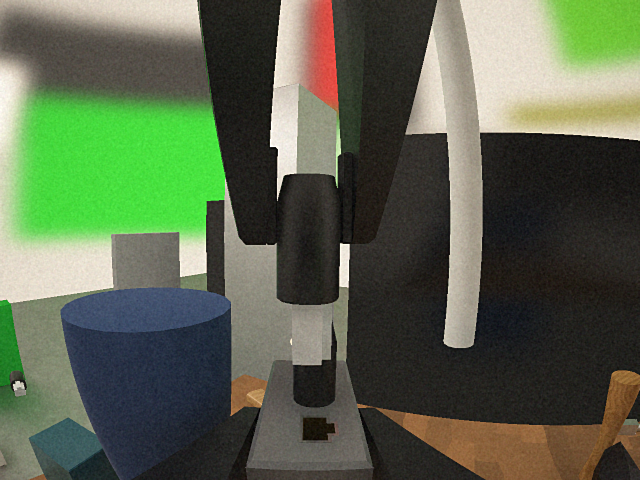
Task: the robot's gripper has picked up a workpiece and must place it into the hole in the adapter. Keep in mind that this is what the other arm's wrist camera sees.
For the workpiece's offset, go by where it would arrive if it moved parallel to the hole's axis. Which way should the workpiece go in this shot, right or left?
It should go right.
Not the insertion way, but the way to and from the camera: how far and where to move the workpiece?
6.3 mm farther from the camera
